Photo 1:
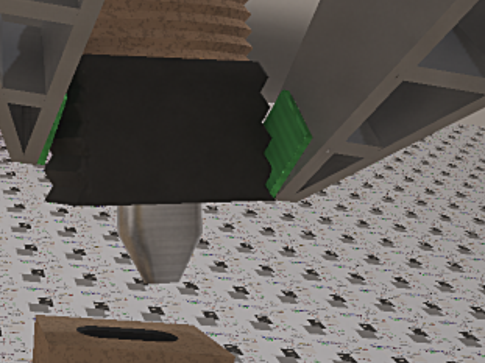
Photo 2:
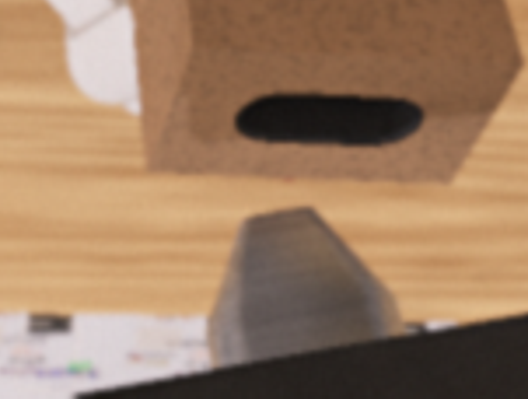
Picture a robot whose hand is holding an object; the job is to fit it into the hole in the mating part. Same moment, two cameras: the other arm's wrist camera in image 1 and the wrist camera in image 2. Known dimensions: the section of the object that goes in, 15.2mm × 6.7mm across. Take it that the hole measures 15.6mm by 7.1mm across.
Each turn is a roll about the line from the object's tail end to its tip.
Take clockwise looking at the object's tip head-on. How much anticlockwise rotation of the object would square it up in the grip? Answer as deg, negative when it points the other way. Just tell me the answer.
11
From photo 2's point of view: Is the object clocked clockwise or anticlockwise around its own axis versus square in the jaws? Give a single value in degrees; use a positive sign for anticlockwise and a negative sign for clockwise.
11
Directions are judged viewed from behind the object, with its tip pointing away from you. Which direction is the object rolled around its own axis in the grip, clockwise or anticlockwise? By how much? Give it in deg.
11° anticlockwise
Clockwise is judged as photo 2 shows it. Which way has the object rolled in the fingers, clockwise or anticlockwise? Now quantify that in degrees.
11° anticlockwise
